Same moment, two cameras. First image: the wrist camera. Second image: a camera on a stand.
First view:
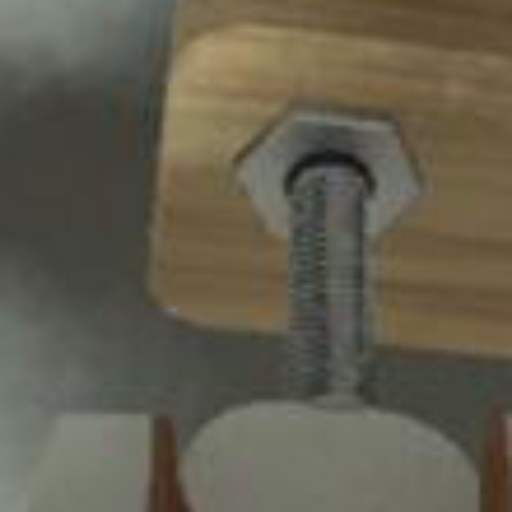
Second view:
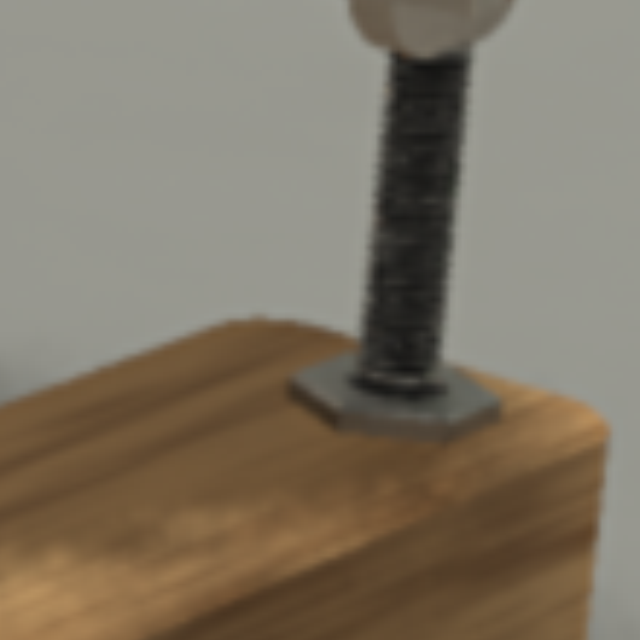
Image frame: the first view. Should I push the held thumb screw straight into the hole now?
Yes. It's lined up and straight, so guide it straight in.
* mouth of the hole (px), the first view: (329, 185)
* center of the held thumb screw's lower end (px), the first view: (329, 193)
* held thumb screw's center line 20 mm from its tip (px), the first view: (329, 390)
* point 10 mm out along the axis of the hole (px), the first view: (329, 277)
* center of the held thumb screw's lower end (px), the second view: (397, 371)
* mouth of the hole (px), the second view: (396, 383)
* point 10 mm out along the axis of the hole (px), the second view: (410, 242)
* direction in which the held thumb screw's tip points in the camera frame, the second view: [-0.09, 0.98, 0.17]
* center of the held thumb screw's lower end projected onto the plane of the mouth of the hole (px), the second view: (396, 383)
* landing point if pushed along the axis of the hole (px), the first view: (329, 185)
